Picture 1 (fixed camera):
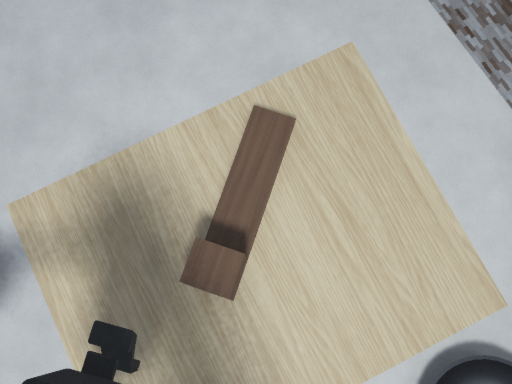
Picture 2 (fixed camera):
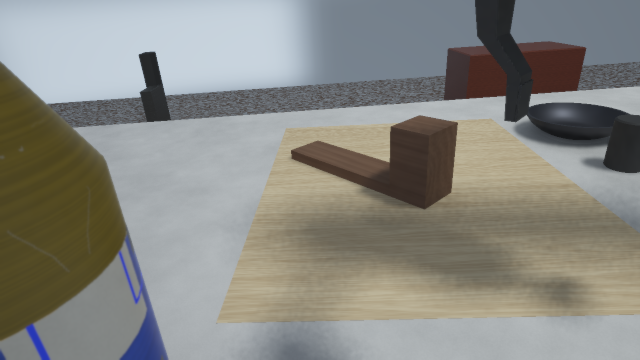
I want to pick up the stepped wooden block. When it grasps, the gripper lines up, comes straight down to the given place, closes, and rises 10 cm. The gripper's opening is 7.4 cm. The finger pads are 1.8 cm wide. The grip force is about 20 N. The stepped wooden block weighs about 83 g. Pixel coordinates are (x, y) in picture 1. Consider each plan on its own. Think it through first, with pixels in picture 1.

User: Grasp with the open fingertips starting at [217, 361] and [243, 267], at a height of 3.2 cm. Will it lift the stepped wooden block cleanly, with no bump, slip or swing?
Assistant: Way in: a finger hits the stepped wooden block at [231, 260].
Answer: No

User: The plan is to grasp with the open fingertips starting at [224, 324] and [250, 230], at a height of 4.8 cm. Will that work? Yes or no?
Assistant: Way in: clear.
The fingers overlap it by 1.4 cm from their tips.
Width at the pads: 3.5 cm
Once gripped, the pads press on it head-on.
Weight: about 83 g
Center of mass: [229, 234], 3.6 cm horizontally from the middle of where it's gripped
The pads can hold that.
Answer: Yes

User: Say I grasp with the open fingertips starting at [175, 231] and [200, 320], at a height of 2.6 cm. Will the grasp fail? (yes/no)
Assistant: Way in: clear.
The fingers overlap it by 3.5 cm from their tips.
They meet a corner or a slope.
That's too steep for friction to hold.
Answer: yes

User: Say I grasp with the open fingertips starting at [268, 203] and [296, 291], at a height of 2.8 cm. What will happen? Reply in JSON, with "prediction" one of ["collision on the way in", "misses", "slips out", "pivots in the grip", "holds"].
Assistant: Way in: clear.
Between the pads: nothing. They close 1.8 cm short of it.
Answer: {"prediction": "misses"}

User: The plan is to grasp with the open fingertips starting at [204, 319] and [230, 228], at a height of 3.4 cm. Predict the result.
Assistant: Way in: clear.
The fingers overlap it by 2.7 cm from their tips.
Width at the pads: 3.6 cm
Once gripped, the pads press on it head-on.
Weight: about 83 g
Center of mass: [229, 234], 3.2 cm horizontally from the middle of where it's gripped
The pads can hold that.
Answer: It's held firmly, and lifts cleanly.
